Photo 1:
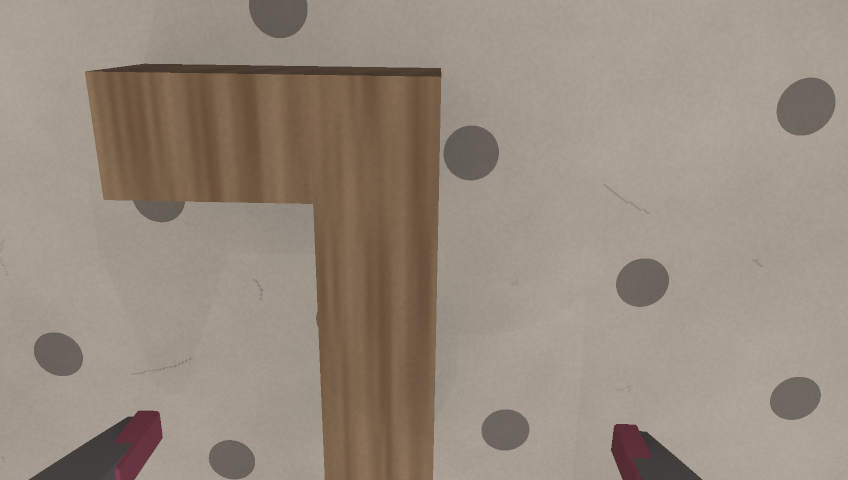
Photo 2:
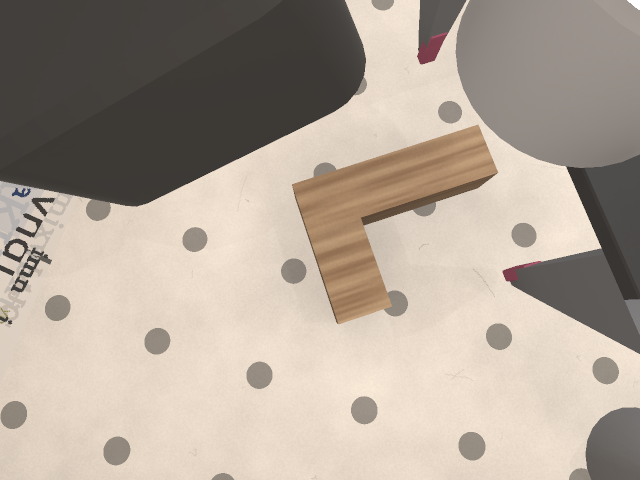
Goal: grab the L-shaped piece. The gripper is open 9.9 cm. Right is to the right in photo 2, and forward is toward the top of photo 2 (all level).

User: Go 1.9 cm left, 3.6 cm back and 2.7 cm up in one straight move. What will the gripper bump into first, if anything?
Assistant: Nothing
